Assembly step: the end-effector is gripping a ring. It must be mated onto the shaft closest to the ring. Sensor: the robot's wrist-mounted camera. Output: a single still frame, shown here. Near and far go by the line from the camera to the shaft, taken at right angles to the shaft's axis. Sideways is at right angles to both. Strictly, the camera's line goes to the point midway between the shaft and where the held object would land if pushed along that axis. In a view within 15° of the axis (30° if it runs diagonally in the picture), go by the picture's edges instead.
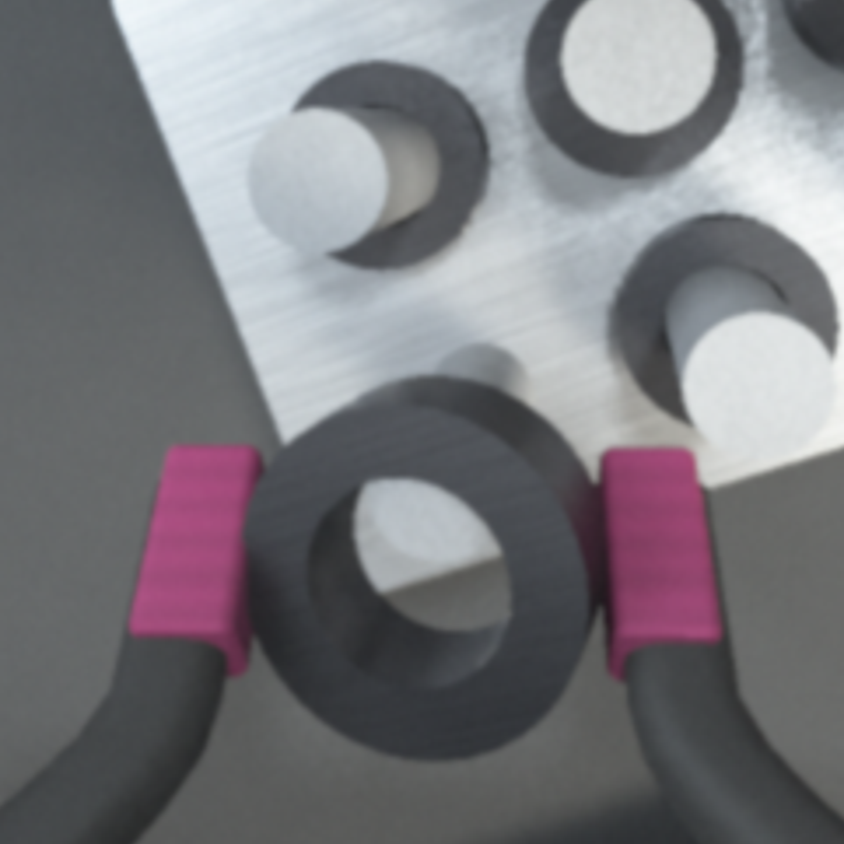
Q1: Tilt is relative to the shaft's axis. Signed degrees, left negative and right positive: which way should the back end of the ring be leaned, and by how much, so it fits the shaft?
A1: +8°
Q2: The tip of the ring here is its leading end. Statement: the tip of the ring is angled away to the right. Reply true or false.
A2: true
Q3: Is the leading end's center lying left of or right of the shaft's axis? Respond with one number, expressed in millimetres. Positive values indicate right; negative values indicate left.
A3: 2.3
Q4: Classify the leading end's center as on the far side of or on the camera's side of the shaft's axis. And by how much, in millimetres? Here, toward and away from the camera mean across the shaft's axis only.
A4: Camera's side, 5.6 mm
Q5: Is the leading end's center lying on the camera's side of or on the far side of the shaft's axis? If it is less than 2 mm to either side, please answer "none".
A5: Camera's side
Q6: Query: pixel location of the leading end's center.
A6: (445, 536)
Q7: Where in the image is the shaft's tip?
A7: (436, 493)
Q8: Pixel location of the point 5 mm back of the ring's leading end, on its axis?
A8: (425, 560)
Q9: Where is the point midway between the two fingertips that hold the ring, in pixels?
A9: (431, 472)
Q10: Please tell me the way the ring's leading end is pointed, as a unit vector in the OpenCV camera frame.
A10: [0.29, -0.09, 0.95]
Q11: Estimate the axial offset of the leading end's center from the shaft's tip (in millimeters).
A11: 22.3 mm
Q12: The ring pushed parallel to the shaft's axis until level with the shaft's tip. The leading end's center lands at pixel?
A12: (478, 452)
